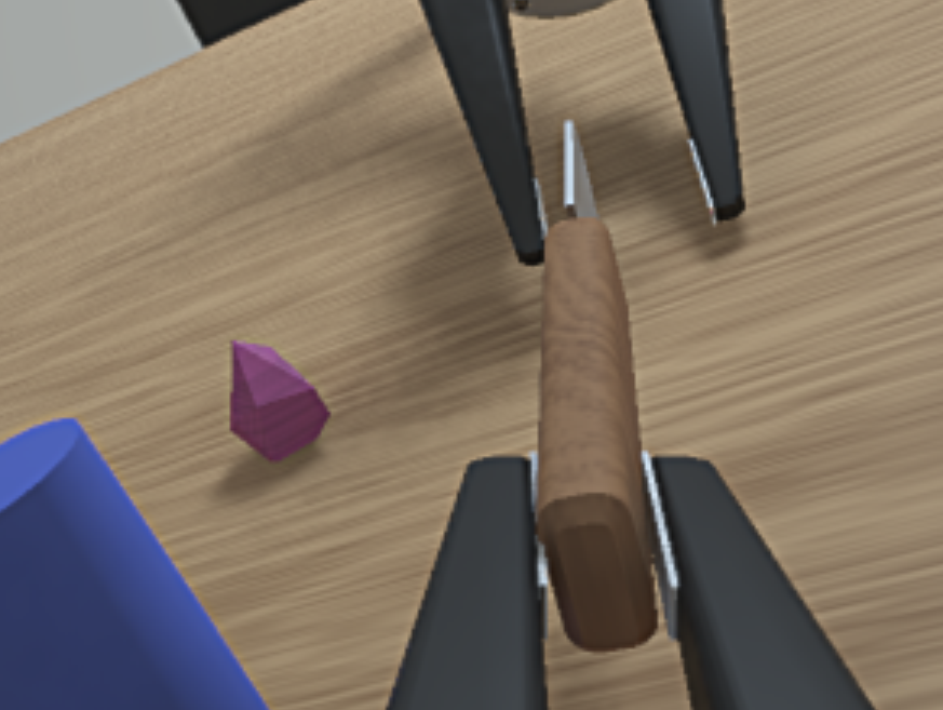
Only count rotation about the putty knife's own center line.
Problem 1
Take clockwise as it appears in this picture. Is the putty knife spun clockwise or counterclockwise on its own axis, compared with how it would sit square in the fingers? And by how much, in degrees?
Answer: Counterclockwise, 14 degrees
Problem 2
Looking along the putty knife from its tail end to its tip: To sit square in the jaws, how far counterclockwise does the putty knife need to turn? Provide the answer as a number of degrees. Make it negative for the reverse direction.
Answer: -14
